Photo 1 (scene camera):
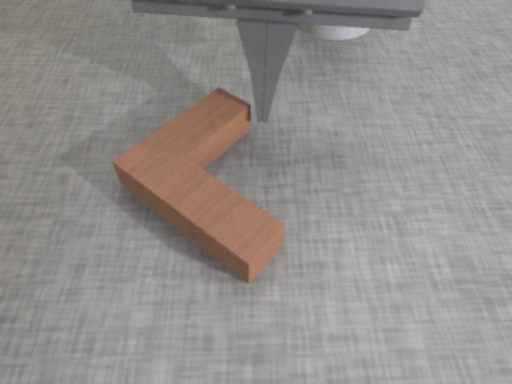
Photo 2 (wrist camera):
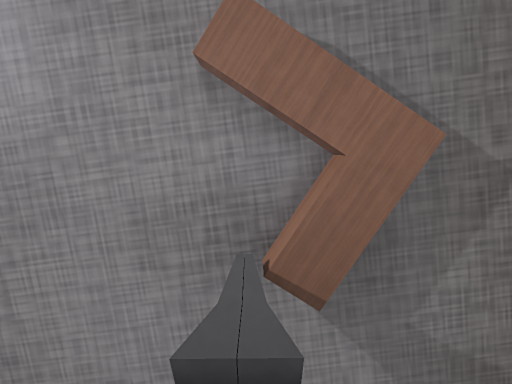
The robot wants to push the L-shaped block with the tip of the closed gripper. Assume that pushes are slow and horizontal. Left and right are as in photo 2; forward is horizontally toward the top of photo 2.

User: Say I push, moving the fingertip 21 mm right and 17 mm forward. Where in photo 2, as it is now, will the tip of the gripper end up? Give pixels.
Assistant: (302, 217)

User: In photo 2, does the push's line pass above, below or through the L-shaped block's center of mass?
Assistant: Below it

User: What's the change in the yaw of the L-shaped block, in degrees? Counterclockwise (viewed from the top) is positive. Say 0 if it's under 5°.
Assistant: 11

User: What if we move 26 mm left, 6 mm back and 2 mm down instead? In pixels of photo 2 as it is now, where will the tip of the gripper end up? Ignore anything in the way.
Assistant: (177, 275)

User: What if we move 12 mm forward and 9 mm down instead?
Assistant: (245, 223)

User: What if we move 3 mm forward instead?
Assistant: (244, 253)

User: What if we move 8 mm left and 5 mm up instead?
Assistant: (222, 266)
